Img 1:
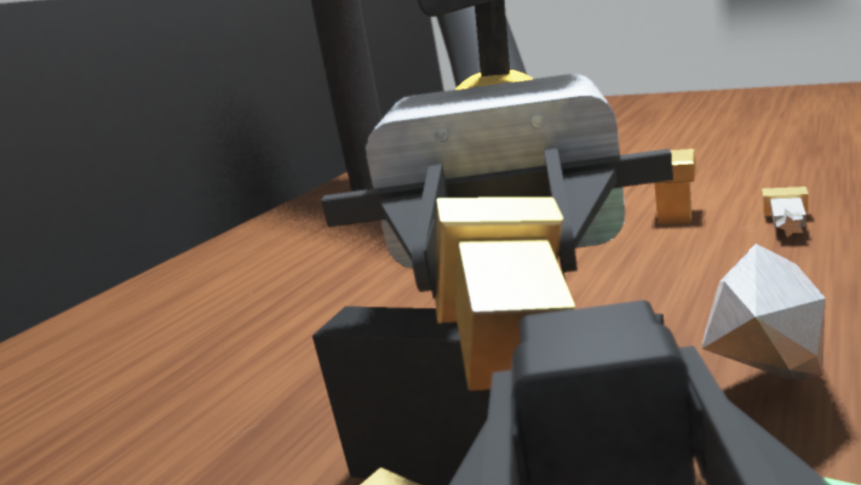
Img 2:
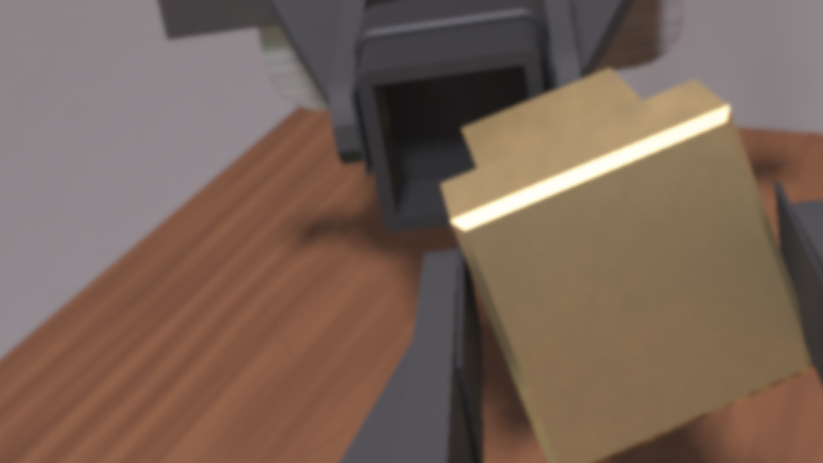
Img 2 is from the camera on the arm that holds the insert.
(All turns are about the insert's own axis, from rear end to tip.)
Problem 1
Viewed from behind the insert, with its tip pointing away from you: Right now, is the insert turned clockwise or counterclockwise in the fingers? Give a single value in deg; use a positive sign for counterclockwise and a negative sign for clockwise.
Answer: +12.5
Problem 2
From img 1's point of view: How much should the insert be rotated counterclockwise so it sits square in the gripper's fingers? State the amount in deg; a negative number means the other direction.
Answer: +12.5
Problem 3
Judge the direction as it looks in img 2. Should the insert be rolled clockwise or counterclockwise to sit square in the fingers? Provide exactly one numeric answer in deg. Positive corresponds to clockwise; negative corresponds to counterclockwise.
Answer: +12.5
